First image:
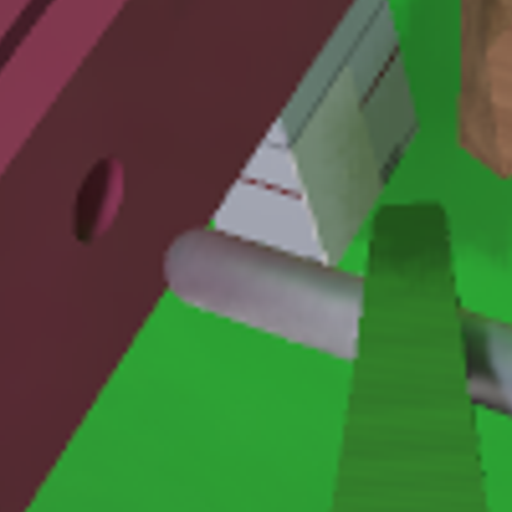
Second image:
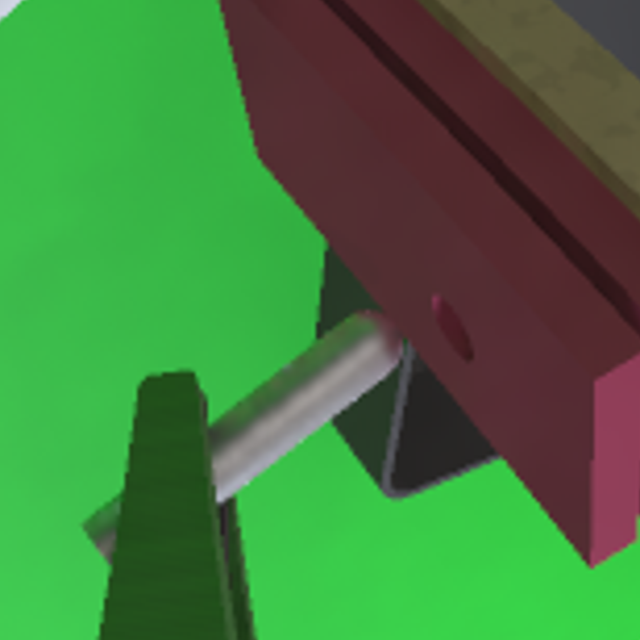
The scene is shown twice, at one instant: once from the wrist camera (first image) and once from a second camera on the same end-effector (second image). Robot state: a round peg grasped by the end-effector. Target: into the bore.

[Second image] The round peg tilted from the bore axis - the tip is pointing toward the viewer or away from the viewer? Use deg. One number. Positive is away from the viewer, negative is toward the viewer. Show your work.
If it were straight, the round peg would be seen about 75° from end-on
It's seen about 81° from end-on
Its tail end leans 81 - 75 = 6° away from the viewer, so its tip points toward the viewer
Final answer: -6
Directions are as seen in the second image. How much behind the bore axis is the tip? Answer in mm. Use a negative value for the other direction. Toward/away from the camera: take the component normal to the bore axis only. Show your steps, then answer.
The second image: tip at (395, 324), bore at (452, 328)
The first image: tip at (174, 256), bore at (98, 200)
Let g be the gap along the axis, d the offset away from the second image's camera, and s the offset downward in the second image
s ≈ -2.7 mm
In the second image it looks 4.0 mm out along the axis: 0.96 g + 0.28 d = 4.0
In the first image it looks 2.0 mm across the axis (down is positive): -0.89 d + 0.47 s = 2.0
Solving: g = 5.2 mm, d = -3.7 mm
Final answer: -3.7
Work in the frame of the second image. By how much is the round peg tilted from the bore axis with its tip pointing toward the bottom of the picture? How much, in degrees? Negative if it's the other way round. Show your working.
Tip at (395, 324)
30 mm back along its center line: (110, 544)
If it were straight, that would be at (81, 501)
The difference has a component of 51.5 px toward the bottom of the picture
At about 12.22 px/mm, that's 51.5 / 12.22 = 4.2 mm
Its tail end leans asin(4.2 / 30) = 8° that way, so its tip points toward the top of the picture
Final answer: -8
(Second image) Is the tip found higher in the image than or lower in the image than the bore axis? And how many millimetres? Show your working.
Tip at (395, 324), bore at (452, 328)
Gap along the axis ≈ 5.3 mm
Pushed straight in, it lands at (447, 294)
Its miss has a component of 32.0 px toward the top of the picture
Scale that way ≈ 11.72 px/mm
Offset = 32.0 / 11.72 = 2.7 mm
Final answer: higher, 2.7 mm
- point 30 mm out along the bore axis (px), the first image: (473, 336)
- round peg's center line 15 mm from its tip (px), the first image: (341, 313)
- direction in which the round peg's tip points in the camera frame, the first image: [-0.85, -0.26, 0.46]
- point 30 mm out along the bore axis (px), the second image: (151, 500)
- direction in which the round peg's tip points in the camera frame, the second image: [0.79, -0.61, 0.03]
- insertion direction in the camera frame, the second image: [0.86, -0.48, 0.13]
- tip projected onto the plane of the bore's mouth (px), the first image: (114, 234)
